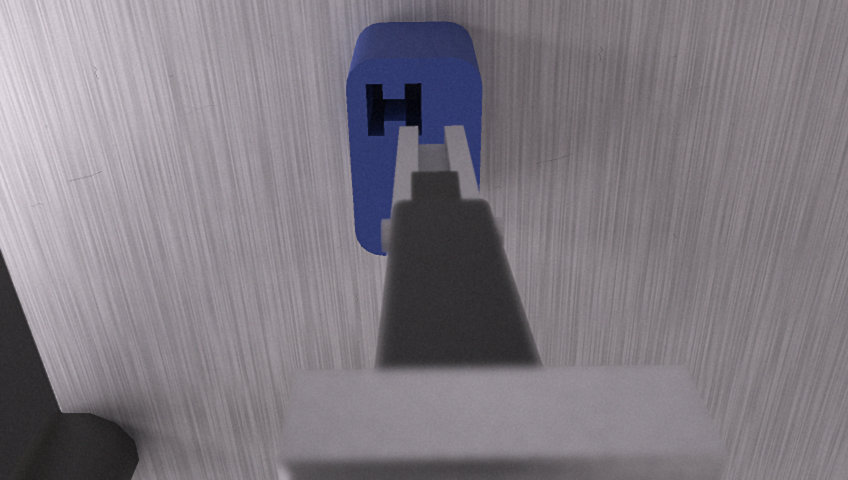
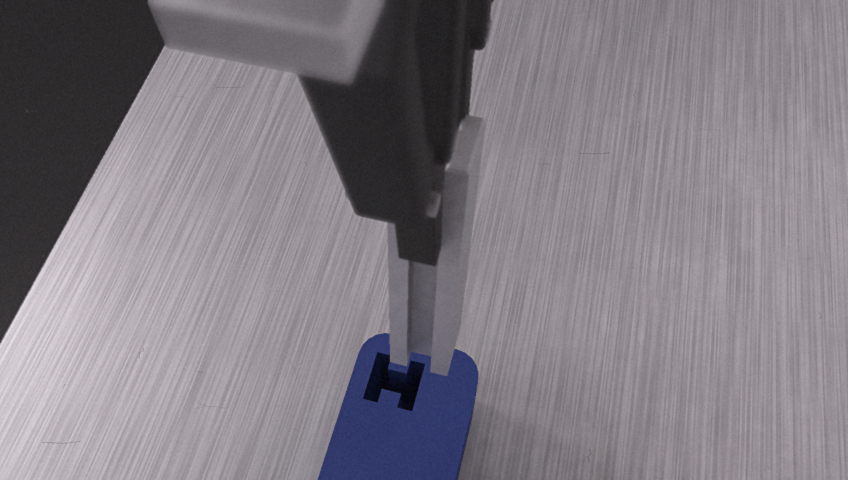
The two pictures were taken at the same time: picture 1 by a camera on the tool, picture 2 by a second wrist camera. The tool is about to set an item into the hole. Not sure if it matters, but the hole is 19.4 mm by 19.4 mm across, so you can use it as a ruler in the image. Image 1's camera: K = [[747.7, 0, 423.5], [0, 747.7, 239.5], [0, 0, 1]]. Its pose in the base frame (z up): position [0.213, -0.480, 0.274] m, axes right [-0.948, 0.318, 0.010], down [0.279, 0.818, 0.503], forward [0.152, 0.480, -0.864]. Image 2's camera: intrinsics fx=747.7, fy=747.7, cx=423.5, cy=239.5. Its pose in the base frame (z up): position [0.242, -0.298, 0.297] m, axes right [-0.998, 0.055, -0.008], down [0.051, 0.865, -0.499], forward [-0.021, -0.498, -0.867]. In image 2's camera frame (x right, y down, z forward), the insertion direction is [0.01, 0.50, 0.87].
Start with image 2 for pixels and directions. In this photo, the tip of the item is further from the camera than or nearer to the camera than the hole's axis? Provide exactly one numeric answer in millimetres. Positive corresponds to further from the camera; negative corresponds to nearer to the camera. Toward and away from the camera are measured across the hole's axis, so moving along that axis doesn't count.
-3.4

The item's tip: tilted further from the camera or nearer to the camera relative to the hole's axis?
nearer

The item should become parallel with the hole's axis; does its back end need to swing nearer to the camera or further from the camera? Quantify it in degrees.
7° nearer

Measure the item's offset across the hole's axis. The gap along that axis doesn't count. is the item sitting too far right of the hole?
yes

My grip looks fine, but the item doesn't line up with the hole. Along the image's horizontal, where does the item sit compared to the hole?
To the right of it.

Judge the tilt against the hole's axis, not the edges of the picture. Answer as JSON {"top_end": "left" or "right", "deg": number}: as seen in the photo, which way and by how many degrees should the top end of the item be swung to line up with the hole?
{"top_end": "left", "deg": 3}

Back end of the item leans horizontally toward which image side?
Right
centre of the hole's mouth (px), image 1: [394, 110]
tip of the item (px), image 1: [431, 156]
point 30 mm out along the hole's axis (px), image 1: [391, 143]
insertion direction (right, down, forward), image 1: [-0.01, -0.50, 0.86]
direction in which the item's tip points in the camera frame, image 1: [-0.01, -0.38, 0.92]
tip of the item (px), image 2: [425, 345]
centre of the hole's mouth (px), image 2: [394, 381]
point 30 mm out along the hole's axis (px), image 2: [390, 352]
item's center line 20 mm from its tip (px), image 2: [427, 313]
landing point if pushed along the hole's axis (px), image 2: [426, 387]
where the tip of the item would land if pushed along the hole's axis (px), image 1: [429, 107]
